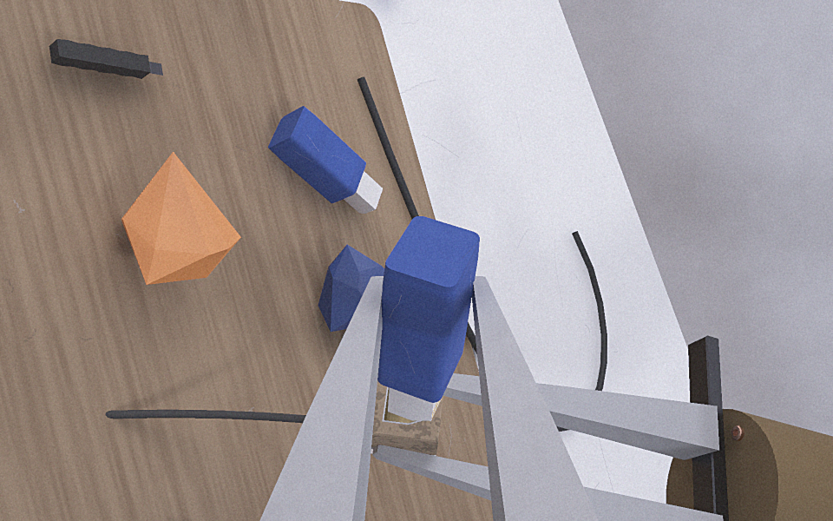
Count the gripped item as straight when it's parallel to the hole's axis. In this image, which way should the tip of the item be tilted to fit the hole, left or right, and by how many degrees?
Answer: Right, 3 degrees
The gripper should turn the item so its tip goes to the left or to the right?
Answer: So the tip goes to the right.
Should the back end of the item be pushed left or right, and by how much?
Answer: Left, 3°
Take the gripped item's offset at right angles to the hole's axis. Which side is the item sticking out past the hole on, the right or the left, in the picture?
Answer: right
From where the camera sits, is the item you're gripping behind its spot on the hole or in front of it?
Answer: In front
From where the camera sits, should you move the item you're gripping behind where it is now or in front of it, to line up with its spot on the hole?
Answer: Behind
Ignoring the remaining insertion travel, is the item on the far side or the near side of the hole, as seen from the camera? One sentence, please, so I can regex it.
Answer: It is on the near side.
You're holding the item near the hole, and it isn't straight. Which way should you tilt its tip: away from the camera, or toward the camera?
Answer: away
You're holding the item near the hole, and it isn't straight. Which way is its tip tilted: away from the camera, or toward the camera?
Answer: toward
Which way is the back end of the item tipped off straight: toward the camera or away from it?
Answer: The back end is tipped away from the camera.
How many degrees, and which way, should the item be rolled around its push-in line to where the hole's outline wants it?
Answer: 15° counterclockwise.
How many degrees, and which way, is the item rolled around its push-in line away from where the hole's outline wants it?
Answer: 15° clockwise.
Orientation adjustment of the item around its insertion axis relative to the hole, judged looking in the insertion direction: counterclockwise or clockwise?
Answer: counterclockwise
